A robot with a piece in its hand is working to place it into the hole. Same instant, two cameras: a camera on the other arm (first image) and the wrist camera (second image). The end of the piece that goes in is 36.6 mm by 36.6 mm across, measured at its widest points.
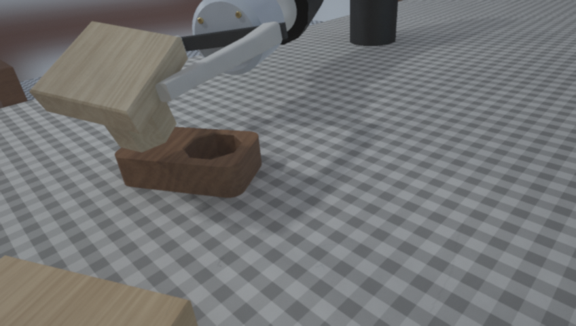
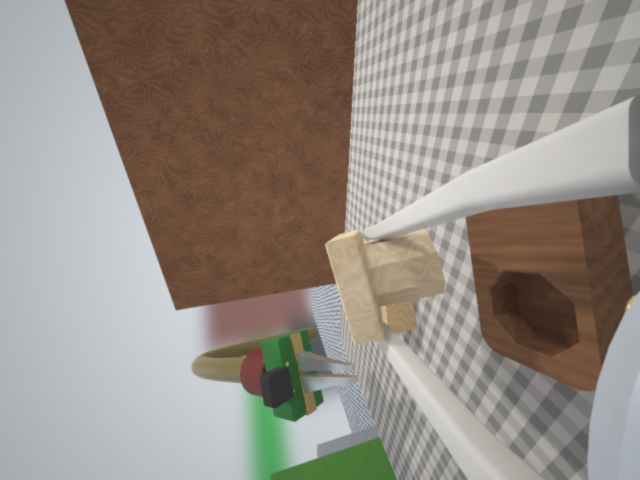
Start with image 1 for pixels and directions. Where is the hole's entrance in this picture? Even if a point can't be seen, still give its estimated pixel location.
(212, 144)
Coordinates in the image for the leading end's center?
(145, 126)
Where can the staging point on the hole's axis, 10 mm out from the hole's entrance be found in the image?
(210, 132)
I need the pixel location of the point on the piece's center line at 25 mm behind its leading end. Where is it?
(129, 99)
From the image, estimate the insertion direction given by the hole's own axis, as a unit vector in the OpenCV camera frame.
[0.07, 0.86, 0.50]
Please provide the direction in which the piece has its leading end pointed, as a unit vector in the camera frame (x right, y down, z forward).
[0.04, 0.54, 0.84]
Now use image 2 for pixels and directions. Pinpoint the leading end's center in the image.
(432, 259)
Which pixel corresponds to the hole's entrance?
(526, 311)
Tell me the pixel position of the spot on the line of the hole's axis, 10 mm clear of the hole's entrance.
(510, 315)
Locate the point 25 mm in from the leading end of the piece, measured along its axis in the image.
(389, 269)
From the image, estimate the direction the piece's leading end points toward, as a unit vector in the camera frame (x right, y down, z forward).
[0.94, -0.27, -0.21]
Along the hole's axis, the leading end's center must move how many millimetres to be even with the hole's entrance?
26.1 mm
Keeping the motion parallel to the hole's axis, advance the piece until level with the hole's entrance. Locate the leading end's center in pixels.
(468, 253)
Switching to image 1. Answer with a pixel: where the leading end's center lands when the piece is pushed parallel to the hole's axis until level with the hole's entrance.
(155, 162)
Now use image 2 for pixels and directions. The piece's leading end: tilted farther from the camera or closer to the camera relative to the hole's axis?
Closer
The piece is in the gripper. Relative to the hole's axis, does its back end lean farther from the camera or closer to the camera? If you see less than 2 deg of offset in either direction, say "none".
Farther
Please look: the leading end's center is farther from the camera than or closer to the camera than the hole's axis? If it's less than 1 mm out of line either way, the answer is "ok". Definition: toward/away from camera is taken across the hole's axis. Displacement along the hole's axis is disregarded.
Farther
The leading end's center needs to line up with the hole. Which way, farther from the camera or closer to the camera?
Closer
